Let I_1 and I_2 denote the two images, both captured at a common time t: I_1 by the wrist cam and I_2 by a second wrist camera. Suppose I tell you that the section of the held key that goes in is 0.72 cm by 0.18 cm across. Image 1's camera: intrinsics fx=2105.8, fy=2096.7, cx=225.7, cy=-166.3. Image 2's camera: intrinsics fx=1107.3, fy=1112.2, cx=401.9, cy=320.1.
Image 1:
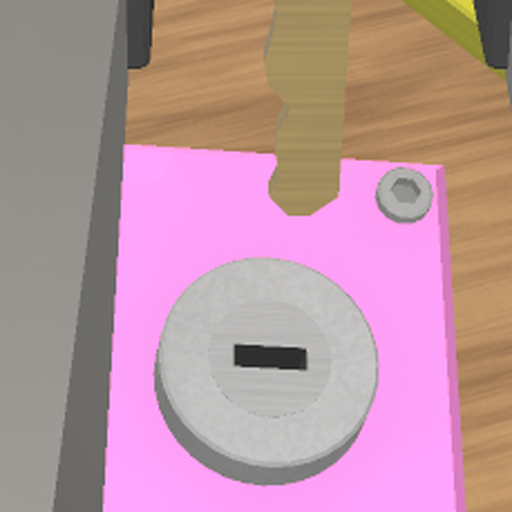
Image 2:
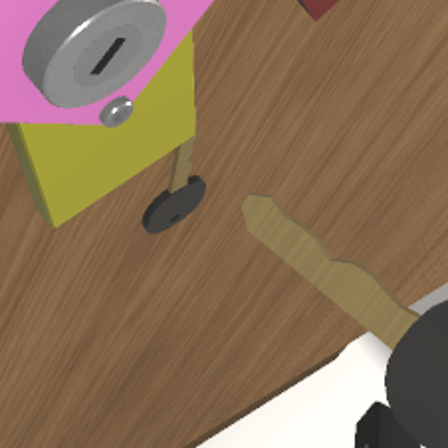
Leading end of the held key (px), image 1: (299, 207)
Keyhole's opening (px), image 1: (270, 357)
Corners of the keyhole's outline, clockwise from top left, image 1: (233, 344), (306, 348), (307, 370), (233, 366)
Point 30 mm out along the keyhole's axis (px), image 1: (313, 229)
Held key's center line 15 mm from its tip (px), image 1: (303, 108)
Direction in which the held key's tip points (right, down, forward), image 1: [0.00, 0.71, 0.70]
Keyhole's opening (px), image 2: (108, 56)
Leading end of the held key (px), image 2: (247, 199)
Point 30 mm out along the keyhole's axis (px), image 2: (226, 195)
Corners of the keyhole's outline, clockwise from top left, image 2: (117, 37), (127, 38), (98, 75), (89, 74)
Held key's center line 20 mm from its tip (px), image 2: (346, 281)
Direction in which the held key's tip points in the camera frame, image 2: [-0.77, -0.63, 0.05]
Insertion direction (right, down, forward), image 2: [-0.65, -0.75, 0.14]
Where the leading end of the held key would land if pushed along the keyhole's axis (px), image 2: (117, 48)
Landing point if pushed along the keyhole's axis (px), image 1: (253, 349)
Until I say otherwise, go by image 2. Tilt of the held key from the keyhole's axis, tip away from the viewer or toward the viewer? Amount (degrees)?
4.4° toward
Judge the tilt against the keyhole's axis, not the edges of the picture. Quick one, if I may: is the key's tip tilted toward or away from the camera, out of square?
Toward
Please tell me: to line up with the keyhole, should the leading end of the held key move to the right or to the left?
Left
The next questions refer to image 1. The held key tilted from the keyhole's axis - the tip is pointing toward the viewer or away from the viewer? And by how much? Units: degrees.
5.5° toward
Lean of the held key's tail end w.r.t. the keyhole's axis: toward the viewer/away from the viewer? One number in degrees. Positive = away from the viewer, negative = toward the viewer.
+5.5
